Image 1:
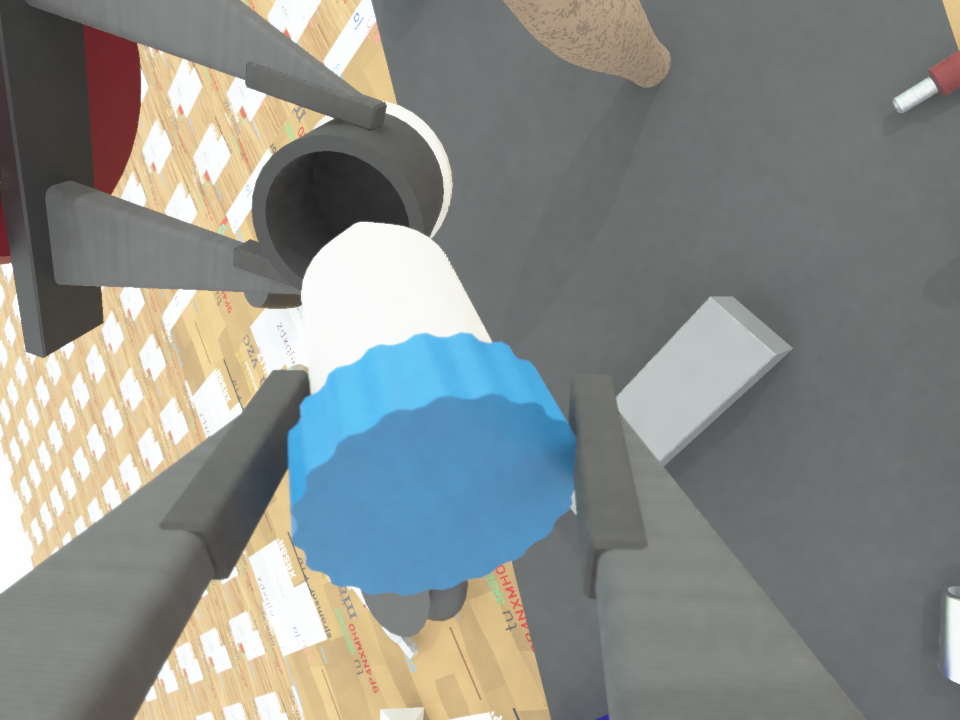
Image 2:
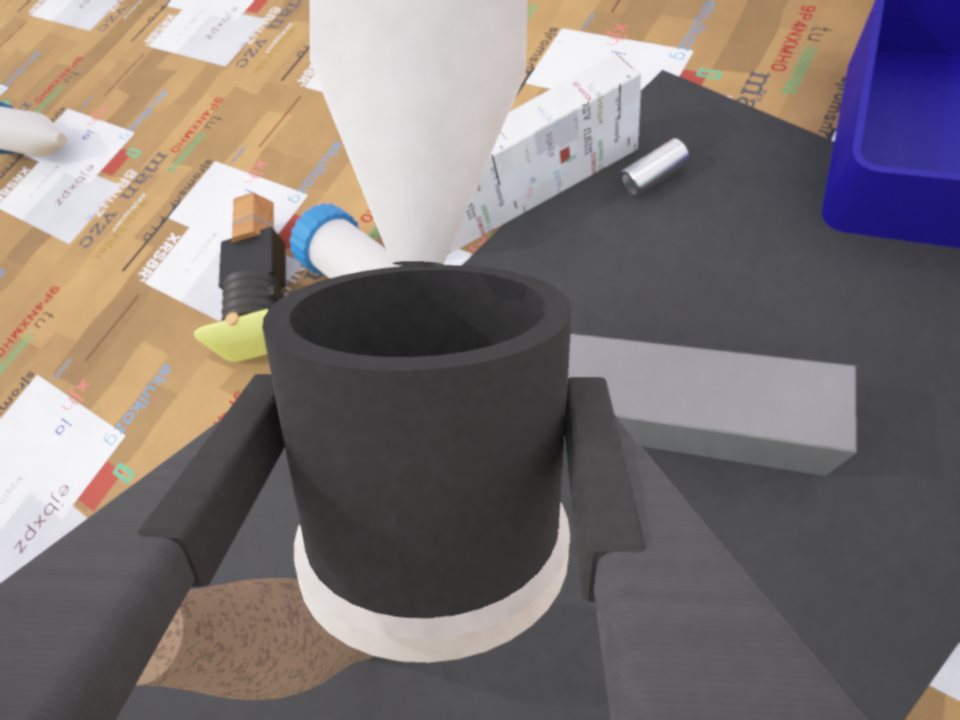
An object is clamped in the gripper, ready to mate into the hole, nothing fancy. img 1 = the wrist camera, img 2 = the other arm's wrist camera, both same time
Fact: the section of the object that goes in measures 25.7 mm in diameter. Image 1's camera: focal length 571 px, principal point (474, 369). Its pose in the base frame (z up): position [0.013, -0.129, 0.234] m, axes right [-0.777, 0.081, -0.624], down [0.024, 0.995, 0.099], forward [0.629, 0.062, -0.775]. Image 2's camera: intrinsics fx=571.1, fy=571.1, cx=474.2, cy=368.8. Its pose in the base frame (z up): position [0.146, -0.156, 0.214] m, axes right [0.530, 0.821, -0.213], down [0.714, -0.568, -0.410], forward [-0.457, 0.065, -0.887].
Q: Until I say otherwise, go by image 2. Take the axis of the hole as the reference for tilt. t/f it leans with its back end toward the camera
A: false

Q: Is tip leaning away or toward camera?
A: toward

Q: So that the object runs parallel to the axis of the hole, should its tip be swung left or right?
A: Right

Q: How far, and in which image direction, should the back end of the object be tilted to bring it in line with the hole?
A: 4° to the left

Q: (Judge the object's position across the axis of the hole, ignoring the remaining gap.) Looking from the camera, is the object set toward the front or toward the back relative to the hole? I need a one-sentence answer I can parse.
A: It is set toward the back.

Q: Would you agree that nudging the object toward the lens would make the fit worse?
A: No

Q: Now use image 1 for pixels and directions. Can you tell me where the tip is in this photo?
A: (363, 237)

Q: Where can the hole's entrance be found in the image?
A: (337, 227)

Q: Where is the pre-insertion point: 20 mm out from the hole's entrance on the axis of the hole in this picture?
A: (304, 264)

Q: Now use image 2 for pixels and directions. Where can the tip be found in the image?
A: (417, 264)

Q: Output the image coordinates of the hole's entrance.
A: (419, 304)

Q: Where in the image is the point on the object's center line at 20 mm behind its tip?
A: (419, 98)

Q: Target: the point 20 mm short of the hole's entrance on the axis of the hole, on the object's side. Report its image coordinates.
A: (408, 119)

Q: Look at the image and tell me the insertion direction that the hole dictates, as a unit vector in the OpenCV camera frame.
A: [0.02, 0.90, 0.43]

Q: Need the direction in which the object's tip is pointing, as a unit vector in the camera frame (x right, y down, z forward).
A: [-0.02, 1.00, 0.07]

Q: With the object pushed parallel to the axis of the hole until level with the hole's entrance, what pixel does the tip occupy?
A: (419, 289)

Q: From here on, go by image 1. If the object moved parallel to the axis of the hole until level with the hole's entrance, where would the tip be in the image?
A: (367, 231)

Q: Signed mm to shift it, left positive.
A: 6.0 mm
